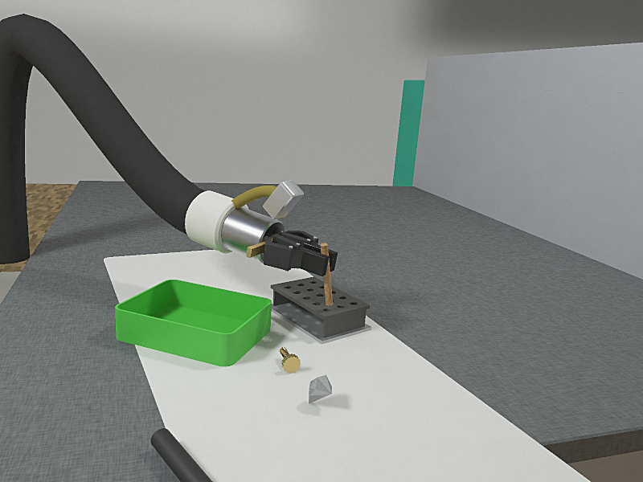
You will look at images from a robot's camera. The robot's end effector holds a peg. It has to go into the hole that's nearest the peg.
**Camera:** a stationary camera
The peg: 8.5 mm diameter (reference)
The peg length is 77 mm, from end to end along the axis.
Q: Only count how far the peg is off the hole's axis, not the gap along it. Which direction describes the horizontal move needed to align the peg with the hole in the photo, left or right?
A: Left
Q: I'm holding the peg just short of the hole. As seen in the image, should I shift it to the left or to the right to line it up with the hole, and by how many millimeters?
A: To the left, 2.2 mm
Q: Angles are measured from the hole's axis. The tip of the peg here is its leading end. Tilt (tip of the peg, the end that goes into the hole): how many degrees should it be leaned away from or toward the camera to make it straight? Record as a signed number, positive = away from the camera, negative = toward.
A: -5.8°
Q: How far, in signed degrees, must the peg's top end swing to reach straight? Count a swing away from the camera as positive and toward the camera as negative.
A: +5.8°
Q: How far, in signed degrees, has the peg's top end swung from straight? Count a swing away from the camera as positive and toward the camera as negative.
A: -5.8°
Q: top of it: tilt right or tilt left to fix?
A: right
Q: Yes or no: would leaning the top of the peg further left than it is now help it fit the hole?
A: no
